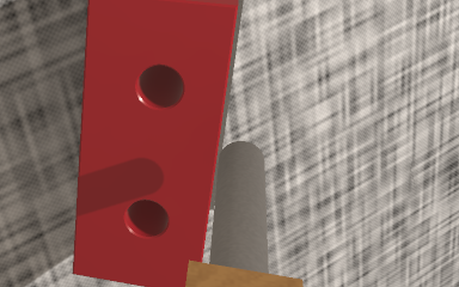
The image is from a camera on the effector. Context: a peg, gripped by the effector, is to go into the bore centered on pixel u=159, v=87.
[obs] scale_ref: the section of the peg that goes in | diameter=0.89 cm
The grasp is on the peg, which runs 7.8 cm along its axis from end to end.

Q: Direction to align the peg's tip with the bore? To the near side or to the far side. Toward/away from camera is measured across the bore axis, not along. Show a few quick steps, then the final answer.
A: Tip at (241, 161), bore at (159, 87)
Gap along the axis ≈ 7.2 mm
Pushed straight in, it lands at (241, 145)
Its miss has a component of 45.2 px to the far side
Scale that way ≈ 4.44 px/mm
Offset = 45.2 / 4.44 = 10.2 mm
So: Near side

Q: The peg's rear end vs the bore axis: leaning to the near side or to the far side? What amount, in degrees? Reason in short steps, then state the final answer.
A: Tip at (241, 161)
30 mm back along its center line: (239, 242)
If it were straight, that would be at (239, 242)
The difference has a component of 0.0 px to the far side
At about 5.27 px/mm, that's 0.0 / 5.27 = 0.0 mm
Its rear end leans asin(0.0 / 30) = 0° that way
So: 0 deg

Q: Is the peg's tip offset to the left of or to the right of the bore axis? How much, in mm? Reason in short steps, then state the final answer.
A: Tip at (241, 161), bore at (159, 87)
Gap along the axis ≈ 7.2 mm
Pushed straight in, it lands at (241, 145)
Its miss has a component of 90.1 px right
Scale that way ≈ 4.91 px/mm
Offset = 90.1 / 4.91 = 18.4 mm
So: Right, 18.4 mm

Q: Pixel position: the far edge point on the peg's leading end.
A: (237, 180)

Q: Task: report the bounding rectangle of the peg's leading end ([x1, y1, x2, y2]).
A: [218, 140, 264, 180]

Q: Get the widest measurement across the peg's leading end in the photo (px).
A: 46 px

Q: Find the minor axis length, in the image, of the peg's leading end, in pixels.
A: 40 px

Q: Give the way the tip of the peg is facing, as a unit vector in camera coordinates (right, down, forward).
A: [0.23, -0.38, 0.90]
